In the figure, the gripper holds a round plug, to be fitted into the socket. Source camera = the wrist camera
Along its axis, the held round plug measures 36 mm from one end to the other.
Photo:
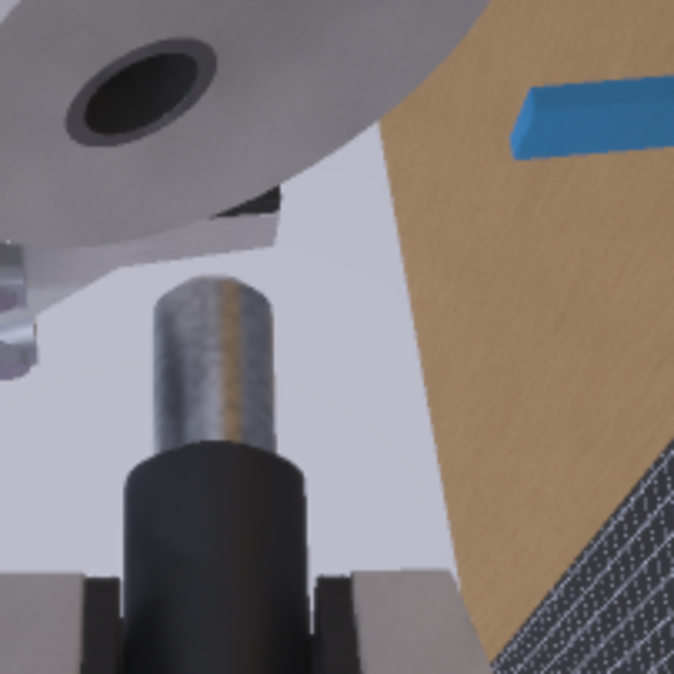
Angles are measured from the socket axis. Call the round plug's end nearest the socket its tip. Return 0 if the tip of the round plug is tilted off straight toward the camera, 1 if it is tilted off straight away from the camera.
1
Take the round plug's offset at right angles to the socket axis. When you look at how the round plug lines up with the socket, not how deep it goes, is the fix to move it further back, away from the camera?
No
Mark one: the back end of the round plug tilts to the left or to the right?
left
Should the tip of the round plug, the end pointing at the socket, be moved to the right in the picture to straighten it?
No
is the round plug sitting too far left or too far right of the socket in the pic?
too far left
